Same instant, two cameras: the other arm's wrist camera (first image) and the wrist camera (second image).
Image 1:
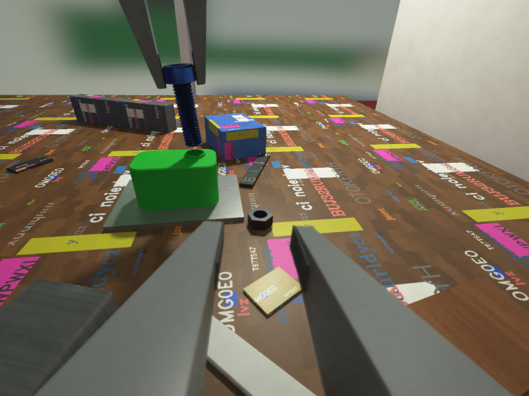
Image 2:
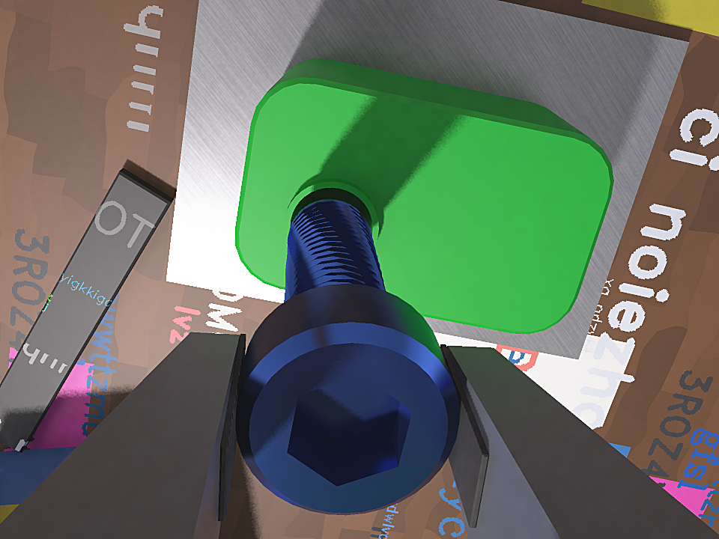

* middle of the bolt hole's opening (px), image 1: (194, 152)
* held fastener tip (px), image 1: (193, 144)
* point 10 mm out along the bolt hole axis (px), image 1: (193, 142)
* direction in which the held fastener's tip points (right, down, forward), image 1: [0.05, 0.85, 0.53]
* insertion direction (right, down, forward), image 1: [-0.03, 0.86, 0.51]
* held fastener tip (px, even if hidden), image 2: (329, 237)
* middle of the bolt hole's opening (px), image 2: (331, 227)
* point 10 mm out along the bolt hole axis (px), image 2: (328, 243)
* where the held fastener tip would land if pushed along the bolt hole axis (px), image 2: (331, 223)
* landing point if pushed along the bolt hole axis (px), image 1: (194, 152)
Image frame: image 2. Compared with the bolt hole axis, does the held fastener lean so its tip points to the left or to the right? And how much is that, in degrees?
left, 4.9°
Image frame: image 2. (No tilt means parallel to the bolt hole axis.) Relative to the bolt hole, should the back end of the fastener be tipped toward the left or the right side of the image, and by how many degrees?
Toward the left side, 4.9 degrees
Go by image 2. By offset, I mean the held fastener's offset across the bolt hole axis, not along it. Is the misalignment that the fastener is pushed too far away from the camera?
No
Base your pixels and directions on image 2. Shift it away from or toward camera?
Away
